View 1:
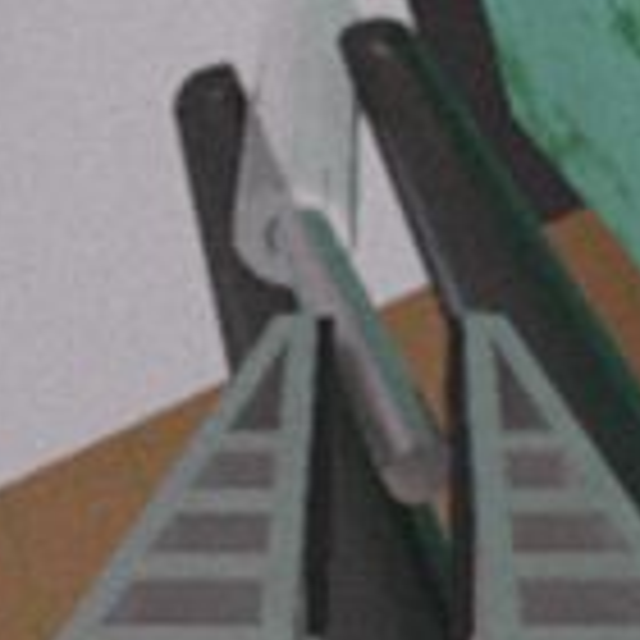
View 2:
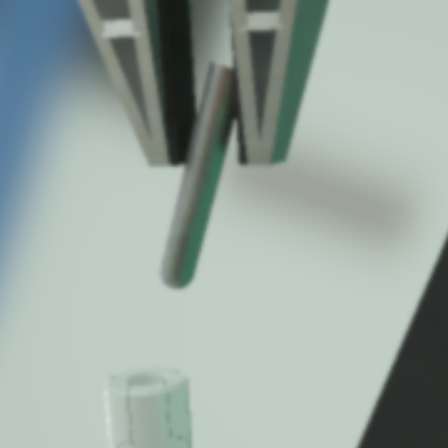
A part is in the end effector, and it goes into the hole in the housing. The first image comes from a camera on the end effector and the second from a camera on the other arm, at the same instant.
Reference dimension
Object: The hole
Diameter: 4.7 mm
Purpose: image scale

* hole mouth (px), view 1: (295, 237)
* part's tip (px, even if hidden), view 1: (295, 220)
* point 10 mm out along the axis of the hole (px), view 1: (289, 315)
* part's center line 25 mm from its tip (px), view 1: (407, 443)
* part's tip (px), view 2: (172, 287)
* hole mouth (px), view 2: (146, 378)
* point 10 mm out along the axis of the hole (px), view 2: (139, 297)
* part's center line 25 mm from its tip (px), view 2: (223, 89)
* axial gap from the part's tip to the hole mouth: 9 mm
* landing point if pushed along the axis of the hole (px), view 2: (177, 359)
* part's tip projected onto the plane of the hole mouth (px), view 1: (300, 150)

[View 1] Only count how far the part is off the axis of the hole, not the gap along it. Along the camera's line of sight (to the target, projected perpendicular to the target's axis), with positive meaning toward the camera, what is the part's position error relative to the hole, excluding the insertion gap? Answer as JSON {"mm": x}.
{"mm": 8}

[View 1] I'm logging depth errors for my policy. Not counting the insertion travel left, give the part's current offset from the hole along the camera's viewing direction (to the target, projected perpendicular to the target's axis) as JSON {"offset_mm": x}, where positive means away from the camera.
{"offset_mm": -8}

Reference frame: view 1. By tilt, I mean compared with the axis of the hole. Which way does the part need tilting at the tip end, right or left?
Right

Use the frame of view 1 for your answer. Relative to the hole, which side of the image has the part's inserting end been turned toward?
Left
